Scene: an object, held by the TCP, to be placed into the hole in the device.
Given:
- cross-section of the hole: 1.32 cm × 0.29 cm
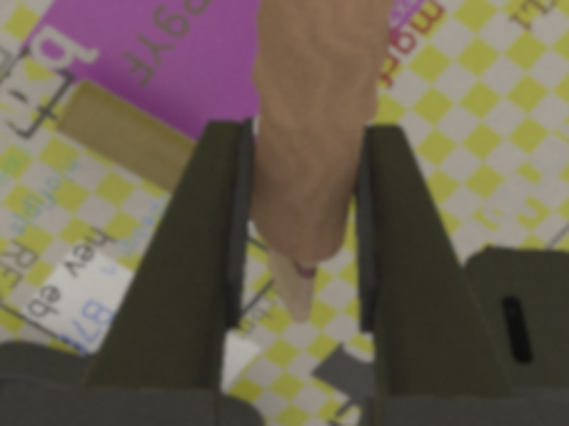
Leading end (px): (287, 291)
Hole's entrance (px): (516, 328)
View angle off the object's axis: 47°
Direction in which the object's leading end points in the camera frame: [-0.10, 0.84, 0.54]
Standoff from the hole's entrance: 6.6 mm
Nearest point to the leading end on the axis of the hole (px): (523, 293)
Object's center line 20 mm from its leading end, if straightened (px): (289, 173)
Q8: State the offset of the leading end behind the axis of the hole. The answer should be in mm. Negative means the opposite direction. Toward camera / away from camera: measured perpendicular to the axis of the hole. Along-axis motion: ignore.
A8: -5.0
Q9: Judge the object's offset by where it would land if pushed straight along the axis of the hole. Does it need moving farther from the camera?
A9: Yes.
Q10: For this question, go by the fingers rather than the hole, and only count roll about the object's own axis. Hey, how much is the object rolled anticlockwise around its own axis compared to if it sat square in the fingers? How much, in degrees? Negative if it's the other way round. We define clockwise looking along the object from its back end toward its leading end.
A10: +21
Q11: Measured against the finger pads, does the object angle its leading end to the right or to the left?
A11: Left
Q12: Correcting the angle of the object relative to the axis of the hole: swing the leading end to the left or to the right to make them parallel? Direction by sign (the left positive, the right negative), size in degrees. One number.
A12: -5
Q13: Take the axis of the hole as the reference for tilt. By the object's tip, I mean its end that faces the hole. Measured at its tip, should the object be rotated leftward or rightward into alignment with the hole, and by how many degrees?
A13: Rightward, 5°
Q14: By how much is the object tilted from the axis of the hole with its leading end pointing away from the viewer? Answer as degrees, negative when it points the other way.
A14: -1
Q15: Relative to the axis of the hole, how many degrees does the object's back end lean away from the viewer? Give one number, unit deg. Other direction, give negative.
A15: +1
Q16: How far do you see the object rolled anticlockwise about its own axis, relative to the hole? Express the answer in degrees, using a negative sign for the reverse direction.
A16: +21
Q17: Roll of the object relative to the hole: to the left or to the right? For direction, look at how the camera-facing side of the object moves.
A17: Right
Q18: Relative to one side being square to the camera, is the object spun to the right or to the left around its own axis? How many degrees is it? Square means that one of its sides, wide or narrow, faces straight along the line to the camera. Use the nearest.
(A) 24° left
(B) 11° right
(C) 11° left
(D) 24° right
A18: D
